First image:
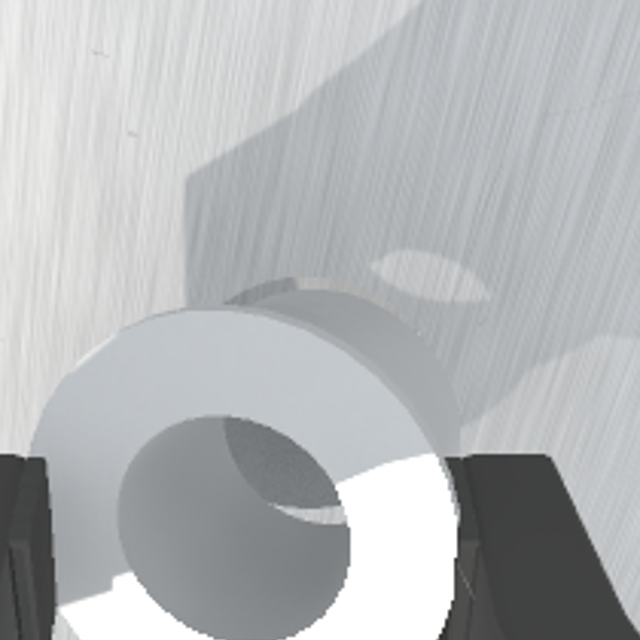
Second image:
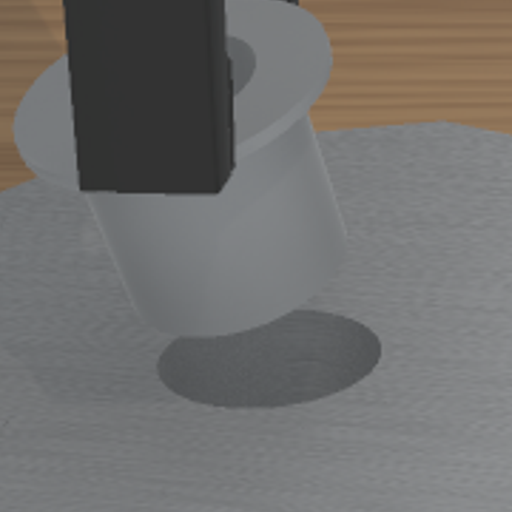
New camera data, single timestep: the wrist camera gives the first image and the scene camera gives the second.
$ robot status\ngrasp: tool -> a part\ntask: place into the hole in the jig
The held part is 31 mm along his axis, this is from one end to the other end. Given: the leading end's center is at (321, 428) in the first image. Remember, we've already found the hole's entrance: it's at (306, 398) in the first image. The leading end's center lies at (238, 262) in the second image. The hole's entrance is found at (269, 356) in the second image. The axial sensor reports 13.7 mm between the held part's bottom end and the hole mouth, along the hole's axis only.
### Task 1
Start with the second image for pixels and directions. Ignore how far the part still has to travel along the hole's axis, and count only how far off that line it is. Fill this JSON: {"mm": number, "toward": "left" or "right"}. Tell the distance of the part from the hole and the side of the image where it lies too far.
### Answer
{"mm": 3.2, "toward": "left"}

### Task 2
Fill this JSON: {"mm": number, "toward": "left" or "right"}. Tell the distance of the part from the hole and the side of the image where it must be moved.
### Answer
{"mm": 3.2, "toward": "right"}

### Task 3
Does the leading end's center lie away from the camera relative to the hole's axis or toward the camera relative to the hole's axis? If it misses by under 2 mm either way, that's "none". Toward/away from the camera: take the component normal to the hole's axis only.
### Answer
away

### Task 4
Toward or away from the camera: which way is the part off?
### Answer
Away from the camera

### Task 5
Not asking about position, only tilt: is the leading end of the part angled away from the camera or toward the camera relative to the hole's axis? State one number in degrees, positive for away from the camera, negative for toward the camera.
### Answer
13

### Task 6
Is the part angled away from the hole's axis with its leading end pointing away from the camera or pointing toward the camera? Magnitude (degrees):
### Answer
away, 13°

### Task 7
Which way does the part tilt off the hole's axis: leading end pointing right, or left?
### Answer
right

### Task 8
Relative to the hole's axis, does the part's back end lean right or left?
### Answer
left
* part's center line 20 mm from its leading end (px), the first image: (266, 492)
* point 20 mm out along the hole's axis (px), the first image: (301, 485)
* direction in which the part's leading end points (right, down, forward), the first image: [0.32, -0.40, 0.86]
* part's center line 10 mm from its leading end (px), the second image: (217, 206)
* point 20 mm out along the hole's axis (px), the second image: (258, 226)
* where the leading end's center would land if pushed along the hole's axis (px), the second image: (246, 350)
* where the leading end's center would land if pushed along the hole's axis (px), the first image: (323, 371)
